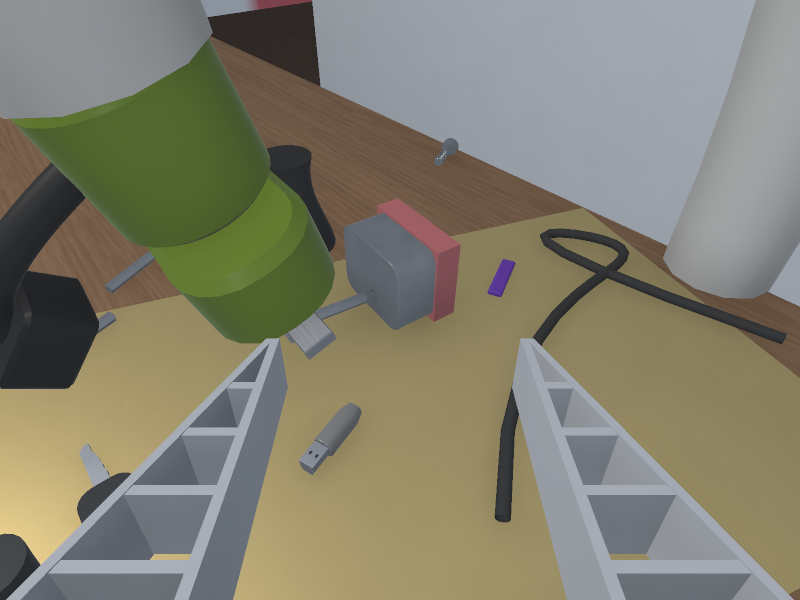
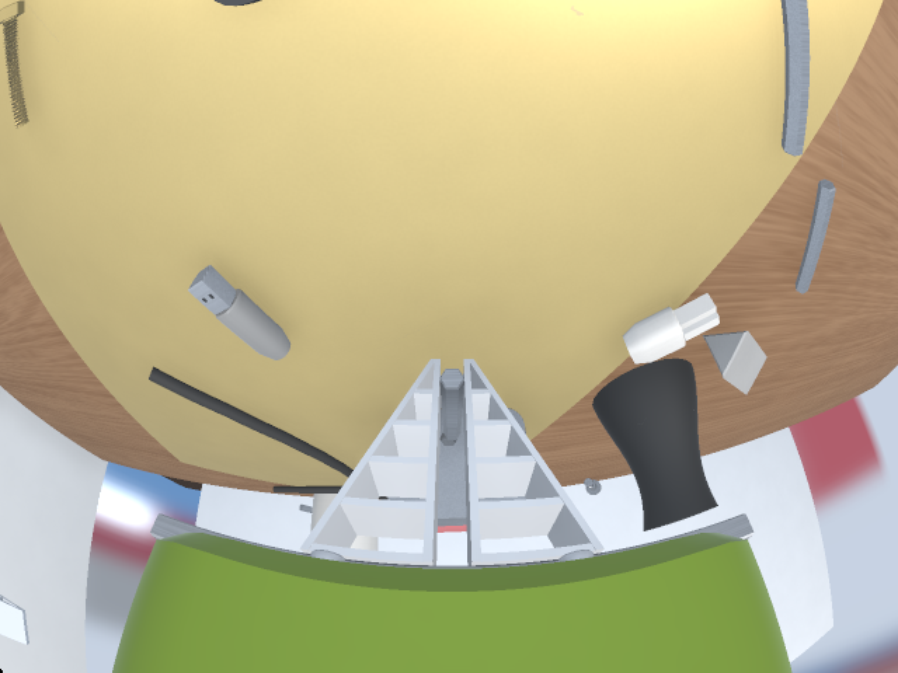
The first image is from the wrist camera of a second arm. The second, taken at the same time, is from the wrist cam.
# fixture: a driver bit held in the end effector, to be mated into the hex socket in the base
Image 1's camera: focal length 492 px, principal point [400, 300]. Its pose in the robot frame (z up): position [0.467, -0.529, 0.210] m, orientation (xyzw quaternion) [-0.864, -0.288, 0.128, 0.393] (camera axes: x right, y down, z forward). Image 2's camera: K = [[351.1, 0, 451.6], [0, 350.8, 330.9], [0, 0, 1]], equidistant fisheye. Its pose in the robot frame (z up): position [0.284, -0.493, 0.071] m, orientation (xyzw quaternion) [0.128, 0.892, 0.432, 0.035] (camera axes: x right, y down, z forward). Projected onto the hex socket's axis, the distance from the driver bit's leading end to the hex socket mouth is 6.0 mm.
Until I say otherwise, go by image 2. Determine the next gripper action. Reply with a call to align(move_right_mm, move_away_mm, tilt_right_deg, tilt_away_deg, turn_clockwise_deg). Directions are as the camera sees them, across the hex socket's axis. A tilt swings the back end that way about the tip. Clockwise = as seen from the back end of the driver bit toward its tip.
align(-1.1, -0.2, 2, 8, -3)
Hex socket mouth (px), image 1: [374, 294]
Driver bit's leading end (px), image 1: [365, 297]
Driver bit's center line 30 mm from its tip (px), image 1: [322, 313]
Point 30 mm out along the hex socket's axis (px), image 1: [330, 313]
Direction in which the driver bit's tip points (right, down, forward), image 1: [0.78, -0.31, 0.55]
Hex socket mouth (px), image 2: [448, 438]
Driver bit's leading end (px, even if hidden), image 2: [452, 433]
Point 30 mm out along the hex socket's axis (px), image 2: [452, 407]
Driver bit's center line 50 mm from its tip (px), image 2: [452, 386]
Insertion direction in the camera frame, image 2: [-0.06, 0.63, 0.78]
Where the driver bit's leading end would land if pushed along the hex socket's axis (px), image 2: [451, 438]
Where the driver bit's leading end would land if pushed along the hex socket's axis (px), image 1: [373, 293]

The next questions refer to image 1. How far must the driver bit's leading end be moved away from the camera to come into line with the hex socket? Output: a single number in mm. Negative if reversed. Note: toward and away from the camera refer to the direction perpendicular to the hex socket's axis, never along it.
-1
